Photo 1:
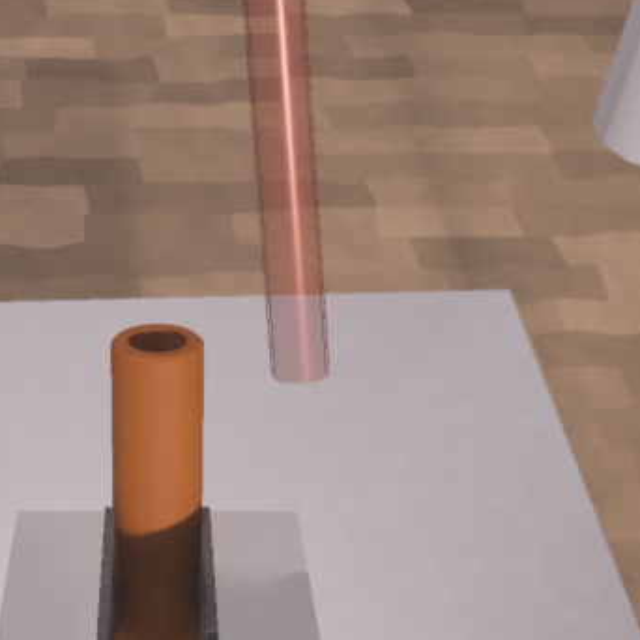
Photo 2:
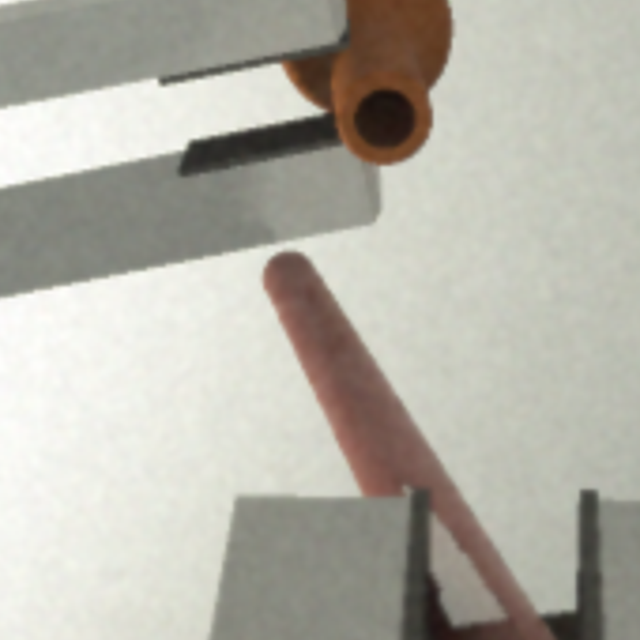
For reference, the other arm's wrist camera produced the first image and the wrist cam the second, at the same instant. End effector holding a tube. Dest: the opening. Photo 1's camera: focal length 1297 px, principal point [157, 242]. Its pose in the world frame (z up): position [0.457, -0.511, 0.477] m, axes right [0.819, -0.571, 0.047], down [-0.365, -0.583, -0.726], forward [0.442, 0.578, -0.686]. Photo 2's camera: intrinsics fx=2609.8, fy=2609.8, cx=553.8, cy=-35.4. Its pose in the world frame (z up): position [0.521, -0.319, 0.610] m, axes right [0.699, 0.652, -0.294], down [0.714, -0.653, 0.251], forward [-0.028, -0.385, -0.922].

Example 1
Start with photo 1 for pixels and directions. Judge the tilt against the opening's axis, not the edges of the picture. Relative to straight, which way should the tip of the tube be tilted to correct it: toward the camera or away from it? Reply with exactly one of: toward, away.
away
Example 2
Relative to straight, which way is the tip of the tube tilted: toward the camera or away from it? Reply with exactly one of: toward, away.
toward
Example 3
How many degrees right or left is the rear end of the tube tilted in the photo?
6° left.
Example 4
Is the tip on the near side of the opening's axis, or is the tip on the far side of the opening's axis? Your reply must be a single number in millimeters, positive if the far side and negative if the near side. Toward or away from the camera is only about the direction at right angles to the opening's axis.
-11.7
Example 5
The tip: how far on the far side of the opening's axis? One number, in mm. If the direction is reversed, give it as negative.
-11.7
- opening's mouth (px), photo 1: [157, 340]
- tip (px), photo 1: [300, 373]
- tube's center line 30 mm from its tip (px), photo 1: [277, 51]
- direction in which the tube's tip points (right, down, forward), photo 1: [0.09, 0.97, 0.24]
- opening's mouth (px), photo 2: [385, 119]
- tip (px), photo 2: [289, 277]
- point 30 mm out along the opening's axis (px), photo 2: [401, 184]
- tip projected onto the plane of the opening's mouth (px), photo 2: [289, 272]
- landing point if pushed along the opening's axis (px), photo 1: [299, 393]
